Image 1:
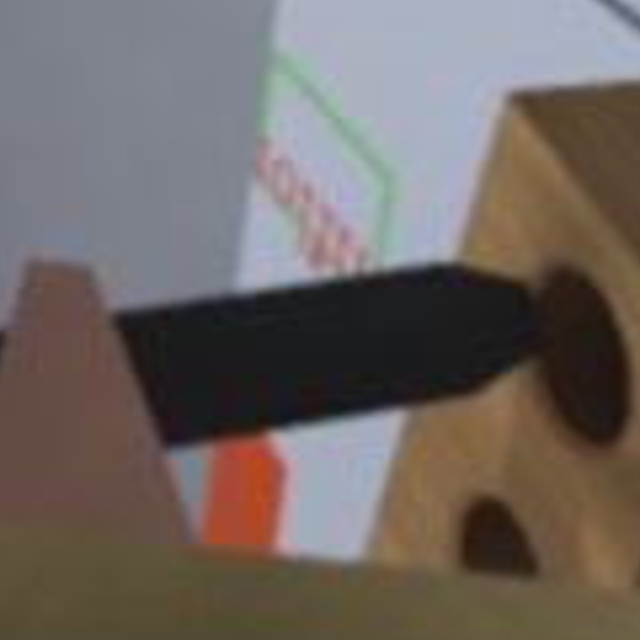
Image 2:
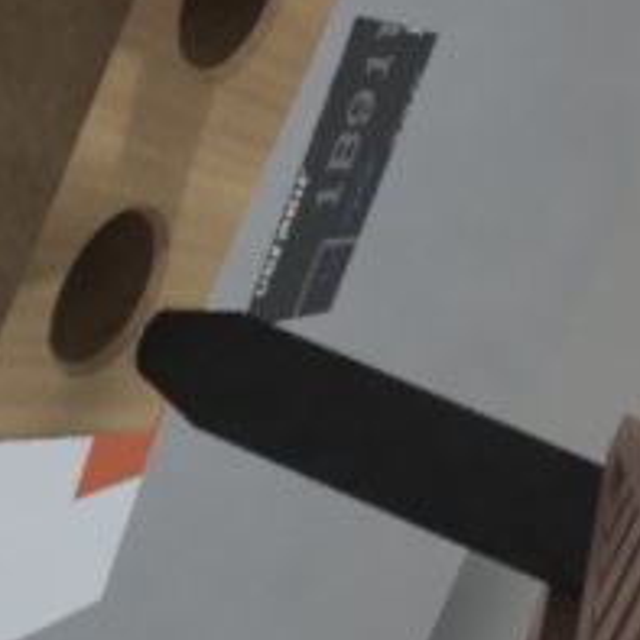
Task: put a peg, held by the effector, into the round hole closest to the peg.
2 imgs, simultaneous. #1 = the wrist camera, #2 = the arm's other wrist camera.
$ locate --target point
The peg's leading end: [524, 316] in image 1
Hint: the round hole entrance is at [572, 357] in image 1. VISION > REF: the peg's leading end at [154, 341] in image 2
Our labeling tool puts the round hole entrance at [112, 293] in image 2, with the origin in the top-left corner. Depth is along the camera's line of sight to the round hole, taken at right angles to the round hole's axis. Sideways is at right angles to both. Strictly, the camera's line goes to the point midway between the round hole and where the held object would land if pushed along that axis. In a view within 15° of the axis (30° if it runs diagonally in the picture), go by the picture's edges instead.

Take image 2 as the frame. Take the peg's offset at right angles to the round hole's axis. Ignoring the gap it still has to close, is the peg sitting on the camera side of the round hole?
No

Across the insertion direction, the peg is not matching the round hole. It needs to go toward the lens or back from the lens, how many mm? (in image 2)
Toward the lens, 2.9 mm.

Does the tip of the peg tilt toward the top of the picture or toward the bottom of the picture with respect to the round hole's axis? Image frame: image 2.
down

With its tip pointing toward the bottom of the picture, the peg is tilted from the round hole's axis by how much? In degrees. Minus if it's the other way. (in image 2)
4.9

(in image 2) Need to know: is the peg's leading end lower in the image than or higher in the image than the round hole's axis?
lower

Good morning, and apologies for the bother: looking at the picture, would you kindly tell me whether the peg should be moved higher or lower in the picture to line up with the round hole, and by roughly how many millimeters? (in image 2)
Higher, by 1.8 mm

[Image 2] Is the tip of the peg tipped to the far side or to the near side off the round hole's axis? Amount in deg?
1.1° to the near side
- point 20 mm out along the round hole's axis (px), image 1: [353, 388]
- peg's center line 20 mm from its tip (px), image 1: [295, 354]
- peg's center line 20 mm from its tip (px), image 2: [376, 438]
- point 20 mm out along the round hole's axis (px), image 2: [325, 409]
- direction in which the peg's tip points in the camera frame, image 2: [-0.90, -0.40, 0.16]
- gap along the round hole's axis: 0.0037 m
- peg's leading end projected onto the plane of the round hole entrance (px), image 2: [116, 321]
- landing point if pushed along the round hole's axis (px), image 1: [563, 311]

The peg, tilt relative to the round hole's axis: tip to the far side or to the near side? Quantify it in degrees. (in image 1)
4.8° to the near side

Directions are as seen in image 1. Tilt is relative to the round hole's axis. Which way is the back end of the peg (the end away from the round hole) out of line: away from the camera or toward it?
Away from the camera

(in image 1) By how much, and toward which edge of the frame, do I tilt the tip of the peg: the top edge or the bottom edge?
1.5° toward the bottom edge
